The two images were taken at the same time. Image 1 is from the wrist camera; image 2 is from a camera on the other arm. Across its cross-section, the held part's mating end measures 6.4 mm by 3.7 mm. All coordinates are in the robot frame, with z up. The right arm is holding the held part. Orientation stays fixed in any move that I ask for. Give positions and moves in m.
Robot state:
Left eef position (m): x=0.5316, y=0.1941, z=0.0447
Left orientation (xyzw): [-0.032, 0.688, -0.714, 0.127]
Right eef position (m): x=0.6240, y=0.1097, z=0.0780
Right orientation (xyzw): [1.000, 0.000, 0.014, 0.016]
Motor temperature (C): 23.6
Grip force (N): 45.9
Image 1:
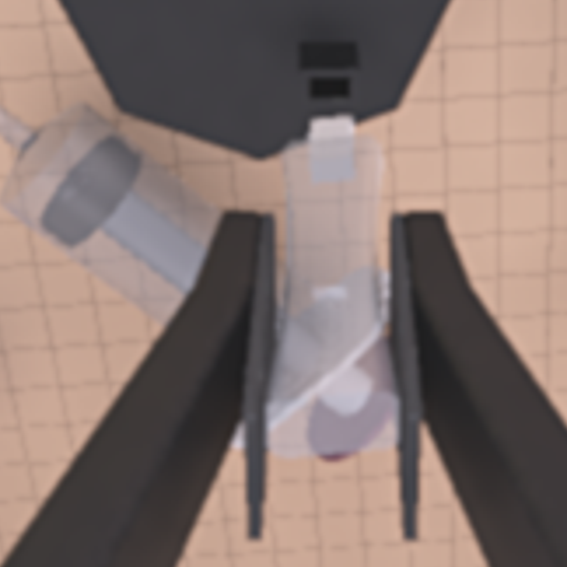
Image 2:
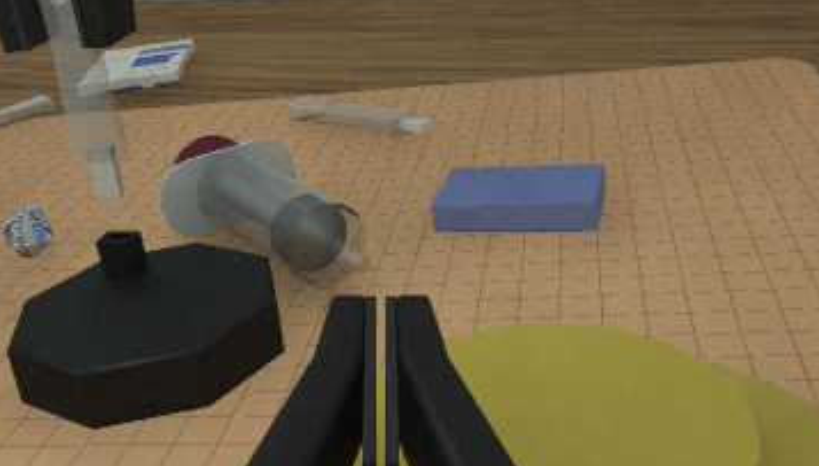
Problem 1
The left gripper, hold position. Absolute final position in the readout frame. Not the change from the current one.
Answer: x=0.5316, y=0.1941, z=0.0447

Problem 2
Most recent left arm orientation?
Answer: [-0.032, 0.688, -0.714, 0.127]
